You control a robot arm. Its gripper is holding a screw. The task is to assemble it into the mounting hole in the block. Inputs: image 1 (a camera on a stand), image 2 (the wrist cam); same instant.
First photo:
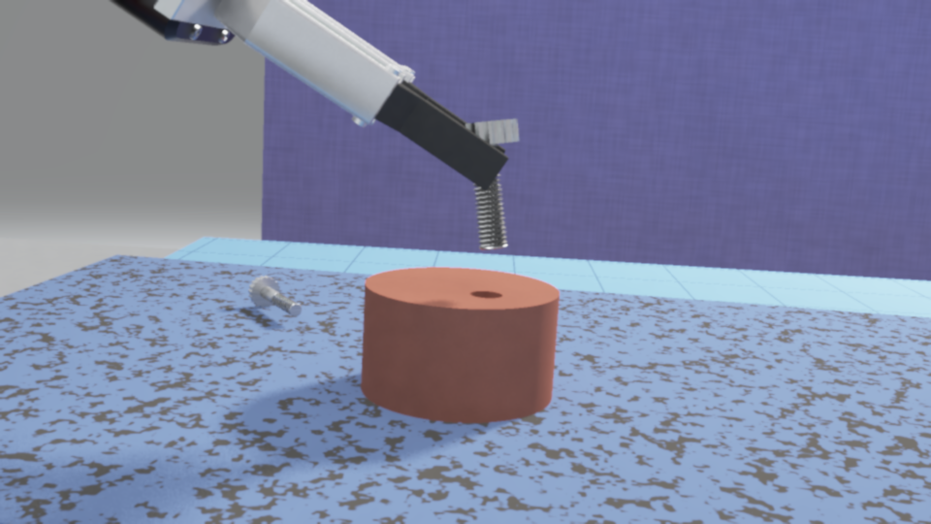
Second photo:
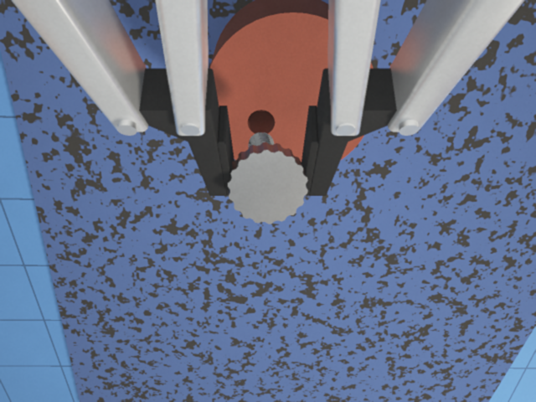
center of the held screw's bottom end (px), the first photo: (493, 247)
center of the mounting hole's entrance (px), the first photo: (486, 294)
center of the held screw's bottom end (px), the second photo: (261, 144)
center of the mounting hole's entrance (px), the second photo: (261, 122)
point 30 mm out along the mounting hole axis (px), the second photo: (261, 158)
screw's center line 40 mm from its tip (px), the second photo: (267, 185)
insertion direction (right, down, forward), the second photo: [-0.01, -0.56, 0.83]
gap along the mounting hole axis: 1.6 cm
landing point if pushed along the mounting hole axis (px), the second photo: (261, 126)
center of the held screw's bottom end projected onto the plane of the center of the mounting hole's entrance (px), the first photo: (490, 294)
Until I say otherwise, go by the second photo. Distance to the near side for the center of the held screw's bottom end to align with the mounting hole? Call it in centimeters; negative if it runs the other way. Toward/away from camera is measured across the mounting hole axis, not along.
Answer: 0.1
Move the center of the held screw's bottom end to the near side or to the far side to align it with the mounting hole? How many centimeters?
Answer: near side, 0.1 cm
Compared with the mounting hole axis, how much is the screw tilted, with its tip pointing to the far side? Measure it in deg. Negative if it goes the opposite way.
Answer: 9
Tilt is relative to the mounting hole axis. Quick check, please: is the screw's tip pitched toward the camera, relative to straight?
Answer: No
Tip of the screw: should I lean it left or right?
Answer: Right.
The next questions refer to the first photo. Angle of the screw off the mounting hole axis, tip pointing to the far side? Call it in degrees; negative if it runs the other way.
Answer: -3
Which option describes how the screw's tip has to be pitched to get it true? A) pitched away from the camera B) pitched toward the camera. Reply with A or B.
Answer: A
